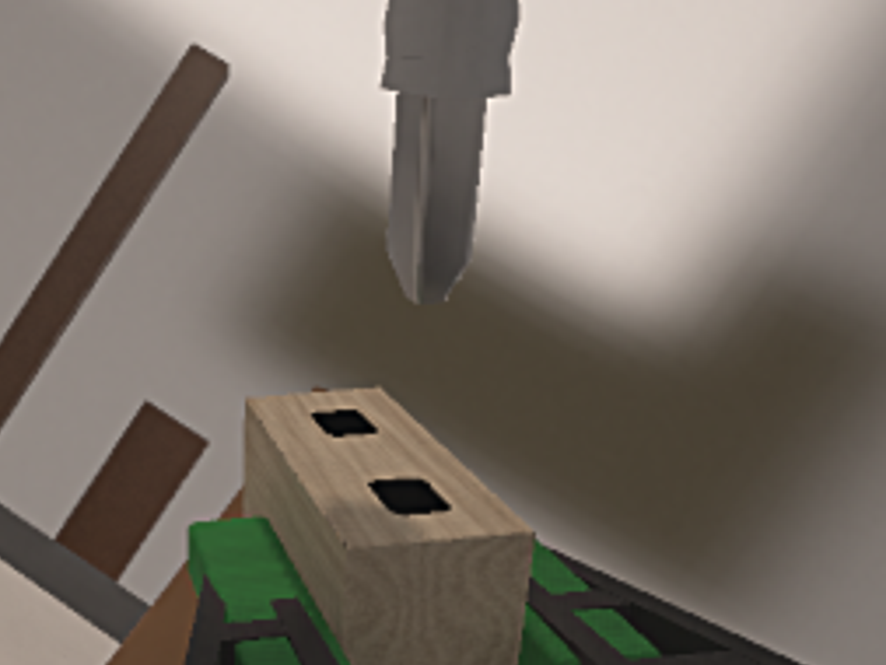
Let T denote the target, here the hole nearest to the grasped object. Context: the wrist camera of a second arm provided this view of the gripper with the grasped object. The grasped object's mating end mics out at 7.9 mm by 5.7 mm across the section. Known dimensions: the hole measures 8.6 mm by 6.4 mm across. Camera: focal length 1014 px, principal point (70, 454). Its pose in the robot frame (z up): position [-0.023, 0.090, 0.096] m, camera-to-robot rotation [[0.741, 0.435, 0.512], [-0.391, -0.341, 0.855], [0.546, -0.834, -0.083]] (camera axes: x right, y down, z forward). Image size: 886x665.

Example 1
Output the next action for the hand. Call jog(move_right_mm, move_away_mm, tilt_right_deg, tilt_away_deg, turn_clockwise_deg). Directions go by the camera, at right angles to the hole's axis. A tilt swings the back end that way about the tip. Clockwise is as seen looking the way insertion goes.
jog(0.0, 0.0, 0, 0, 0)
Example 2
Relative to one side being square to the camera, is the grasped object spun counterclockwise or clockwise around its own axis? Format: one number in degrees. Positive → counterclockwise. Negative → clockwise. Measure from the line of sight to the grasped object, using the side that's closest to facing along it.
+23
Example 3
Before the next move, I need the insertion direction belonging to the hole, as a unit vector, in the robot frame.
[0.64, 0.00, -0.77]
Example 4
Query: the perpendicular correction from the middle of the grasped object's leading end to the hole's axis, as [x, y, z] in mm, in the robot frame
[0.0, 0.0, 0.0]
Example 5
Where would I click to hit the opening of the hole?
(408, 495)
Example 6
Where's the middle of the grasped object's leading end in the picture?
(424, 299)
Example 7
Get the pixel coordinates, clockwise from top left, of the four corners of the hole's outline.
(363, 481), (422, 476), (456, 511), (393, 516)
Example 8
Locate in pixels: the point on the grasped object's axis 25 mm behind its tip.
(447, 12)
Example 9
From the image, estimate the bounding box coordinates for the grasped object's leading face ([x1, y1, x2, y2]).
[404, 293, 445, 304]
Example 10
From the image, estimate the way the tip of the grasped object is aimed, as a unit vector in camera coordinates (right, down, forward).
[0.06, 0.92, 0.39]
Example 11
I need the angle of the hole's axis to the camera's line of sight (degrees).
65°
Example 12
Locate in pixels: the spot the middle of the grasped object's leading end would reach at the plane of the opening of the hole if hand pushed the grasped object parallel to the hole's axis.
(408, 495)
